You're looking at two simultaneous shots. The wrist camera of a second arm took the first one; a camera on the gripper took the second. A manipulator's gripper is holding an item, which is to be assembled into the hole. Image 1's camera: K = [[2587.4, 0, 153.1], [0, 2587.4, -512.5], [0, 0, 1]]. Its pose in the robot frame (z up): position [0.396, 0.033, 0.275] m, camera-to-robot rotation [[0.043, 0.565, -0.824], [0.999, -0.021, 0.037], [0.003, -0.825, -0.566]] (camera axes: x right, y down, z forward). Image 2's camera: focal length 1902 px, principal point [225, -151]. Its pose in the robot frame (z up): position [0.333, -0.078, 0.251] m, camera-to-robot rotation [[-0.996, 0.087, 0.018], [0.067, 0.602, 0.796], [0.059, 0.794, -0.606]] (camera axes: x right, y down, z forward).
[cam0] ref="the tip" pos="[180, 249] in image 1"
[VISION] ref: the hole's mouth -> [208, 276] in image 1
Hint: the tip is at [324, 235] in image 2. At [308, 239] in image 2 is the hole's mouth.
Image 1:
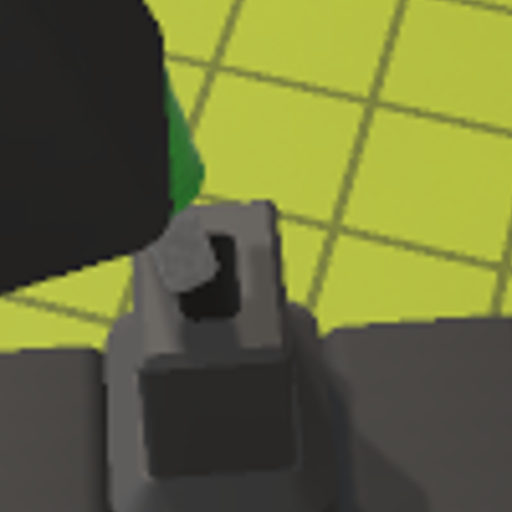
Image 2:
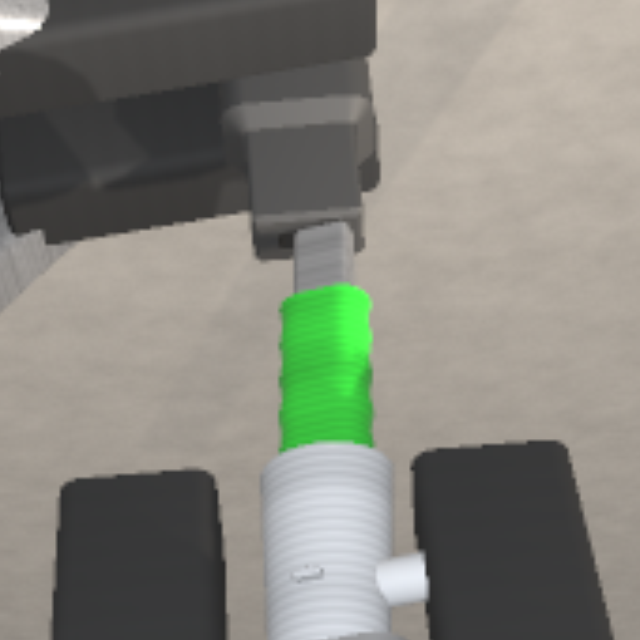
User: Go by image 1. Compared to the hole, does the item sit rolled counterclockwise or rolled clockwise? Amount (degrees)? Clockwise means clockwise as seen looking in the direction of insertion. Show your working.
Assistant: Across its tip, its midline runs from [155, 261] to [204, 237]
Matched to the hole, that would run from [153, 254] to [206, 244]
So it's rolled about 18° counterclockwise
Final answer: counterclockwise, 18°
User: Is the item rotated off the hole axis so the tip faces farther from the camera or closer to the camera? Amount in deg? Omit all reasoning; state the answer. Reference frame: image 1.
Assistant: farther, 4°
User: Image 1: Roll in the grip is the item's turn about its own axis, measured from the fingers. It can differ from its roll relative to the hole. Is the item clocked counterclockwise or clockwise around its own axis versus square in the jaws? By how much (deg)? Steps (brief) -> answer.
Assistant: Across its tip, its midline runs from [155, 261] to [204, 237]
Square in the fingers, that would run from [153, 254] to [206, 244]
So it's rolled about 18° counterclockwise
Final answer: counterclockwise, 18°
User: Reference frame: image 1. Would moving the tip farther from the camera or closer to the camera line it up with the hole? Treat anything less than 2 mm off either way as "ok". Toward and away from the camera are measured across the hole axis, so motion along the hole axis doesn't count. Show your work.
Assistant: Image 1: tip at [180, 249], hole at [208, 276]
Image 2: tip at [324, 235], hole at [308, 239]
Let g be the gap along the axis, d the offset away from image 1's camera, and s the offset to the right in image 1
s ≈ -1.0 mm
In image 1 it looks 1.0 mm out along the axis: 0.62 g + 0.78 d + 0.01 s = 1.0
In image 2 it looks -0.2 mm out along the axis: 0.87 g + 0.49 s = -0.2
Solving: g = 0.3 mm, d = 1.0 mm
Final answer: ok
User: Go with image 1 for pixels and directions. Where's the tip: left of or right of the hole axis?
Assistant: left
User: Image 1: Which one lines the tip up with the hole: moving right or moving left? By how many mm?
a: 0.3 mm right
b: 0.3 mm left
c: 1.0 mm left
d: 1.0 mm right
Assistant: d
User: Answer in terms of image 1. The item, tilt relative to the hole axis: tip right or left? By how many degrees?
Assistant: right, 11°
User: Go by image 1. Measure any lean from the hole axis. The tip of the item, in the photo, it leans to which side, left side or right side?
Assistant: right
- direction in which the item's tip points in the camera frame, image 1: [0.24, 0.75, 0.62]
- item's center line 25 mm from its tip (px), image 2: [328, 587]
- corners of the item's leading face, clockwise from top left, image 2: [292, 231], [345, 218], [356, 238], [303, 250]
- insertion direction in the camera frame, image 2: [-0.05, -0.75, 0.65]
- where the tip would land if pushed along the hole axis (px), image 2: [323, 230]
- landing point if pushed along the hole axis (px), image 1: [180, 255]
